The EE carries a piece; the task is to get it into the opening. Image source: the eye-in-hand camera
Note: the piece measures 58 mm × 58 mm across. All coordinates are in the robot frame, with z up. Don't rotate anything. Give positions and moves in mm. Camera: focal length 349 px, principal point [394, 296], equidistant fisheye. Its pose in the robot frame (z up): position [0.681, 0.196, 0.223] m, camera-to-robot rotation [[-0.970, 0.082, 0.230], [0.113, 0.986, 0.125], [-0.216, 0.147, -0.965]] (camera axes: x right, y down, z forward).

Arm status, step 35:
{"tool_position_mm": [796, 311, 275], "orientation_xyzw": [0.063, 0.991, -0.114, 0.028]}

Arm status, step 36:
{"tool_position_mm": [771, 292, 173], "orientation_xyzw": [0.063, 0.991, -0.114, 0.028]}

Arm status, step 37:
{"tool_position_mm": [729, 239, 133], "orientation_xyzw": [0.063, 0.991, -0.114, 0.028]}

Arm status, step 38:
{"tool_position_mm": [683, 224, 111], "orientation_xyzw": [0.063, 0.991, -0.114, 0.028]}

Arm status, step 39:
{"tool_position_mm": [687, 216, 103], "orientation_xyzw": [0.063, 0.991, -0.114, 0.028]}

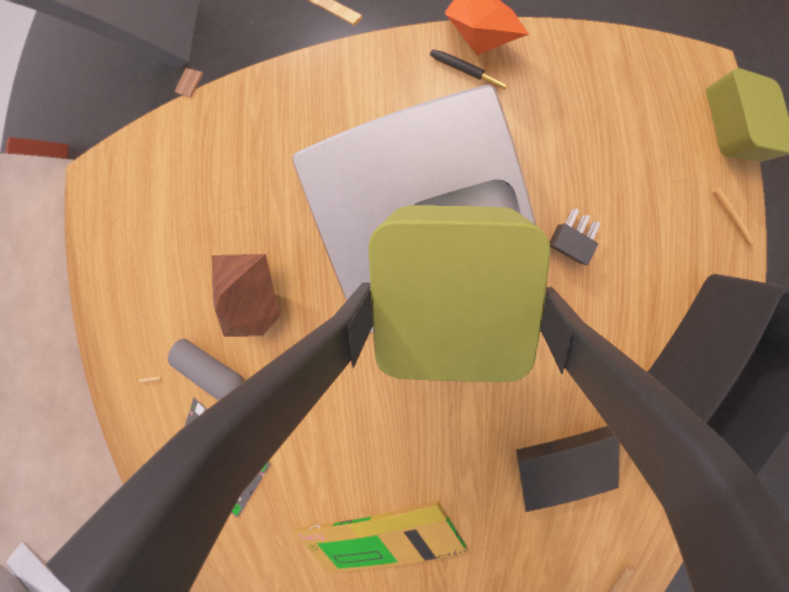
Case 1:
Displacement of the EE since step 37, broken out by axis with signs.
[-42, -23, -30]
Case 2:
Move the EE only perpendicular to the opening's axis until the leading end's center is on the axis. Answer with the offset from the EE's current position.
[-10, -2, 0]
